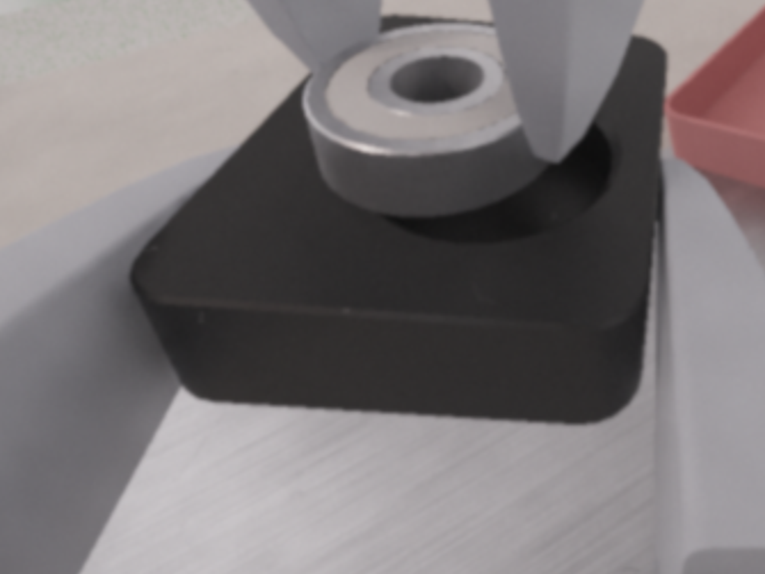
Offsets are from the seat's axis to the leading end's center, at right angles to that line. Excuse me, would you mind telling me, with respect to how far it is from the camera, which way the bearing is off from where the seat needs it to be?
Too far from the camera
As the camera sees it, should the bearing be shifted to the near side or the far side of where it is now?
the near side
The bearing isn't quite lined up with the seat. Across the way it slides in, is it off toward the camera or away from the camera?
away
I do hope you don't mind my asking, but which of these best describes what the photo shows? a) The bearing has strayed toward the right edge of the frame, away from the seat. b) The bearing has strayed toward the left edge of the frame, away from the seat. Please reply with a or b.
b
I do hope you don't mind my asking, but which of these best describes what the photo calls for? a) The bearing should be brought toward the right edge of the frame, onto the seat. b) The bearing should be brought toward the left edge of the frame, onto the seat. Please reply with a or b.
a
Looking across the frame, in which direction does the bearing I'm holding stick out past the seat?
To the left.
